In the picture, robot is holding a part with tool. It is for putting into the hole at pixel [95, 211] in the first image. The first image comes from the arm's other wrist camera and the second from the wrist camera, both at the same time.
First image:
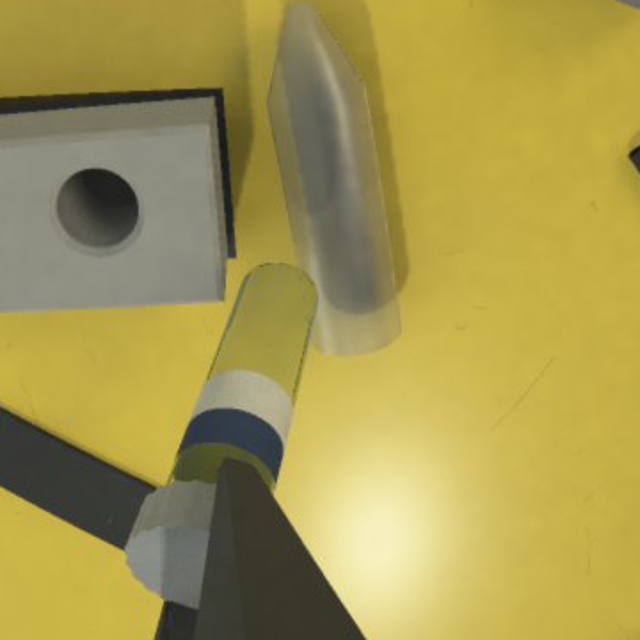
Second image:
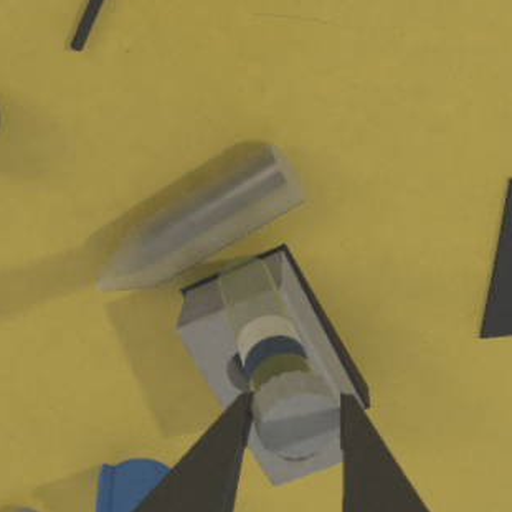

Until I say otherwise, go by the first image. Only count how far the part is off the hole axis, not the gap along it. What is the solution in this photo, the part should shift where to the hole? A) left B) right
A
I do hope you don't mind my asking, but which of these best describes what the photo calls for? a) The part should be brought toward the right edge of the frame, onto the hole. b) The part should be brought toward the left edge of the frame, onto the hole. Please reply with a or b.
b
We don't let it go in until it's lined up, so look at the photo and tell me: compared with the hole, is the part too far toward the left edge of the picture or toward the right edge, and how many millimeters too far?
Toward the right edge, 39 mm
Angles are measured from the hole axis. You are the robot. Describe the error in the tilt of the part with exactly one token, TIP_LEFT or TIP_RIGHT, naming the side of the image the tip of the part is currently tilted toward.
TIP_RIGHT
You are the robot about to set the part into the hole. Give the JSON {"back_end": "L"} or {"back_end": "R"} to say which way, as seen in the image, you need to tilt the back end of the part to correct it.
{"back_end": "R"}
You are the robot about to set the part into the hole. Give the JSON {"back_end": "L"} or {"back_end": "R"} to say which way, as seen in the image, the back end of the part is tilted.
{"back_end": "L"}
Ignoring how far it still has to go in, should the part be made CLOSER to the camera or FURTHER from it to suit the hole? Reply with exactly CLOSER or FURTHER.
CLOSER
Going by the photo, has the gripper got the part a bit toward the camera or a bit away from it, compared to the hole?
A bit away from the camera, 5 mm.
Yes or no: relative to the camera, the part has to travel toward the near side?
Yes
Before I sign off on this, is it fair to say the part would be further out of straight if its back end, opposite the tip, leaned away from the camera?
Yes
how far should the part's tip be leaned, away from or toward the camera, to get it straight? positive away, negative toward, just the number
+13°
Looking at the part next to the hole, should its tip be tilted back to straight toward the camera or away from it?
Its tip should be tilted back away from the camera.
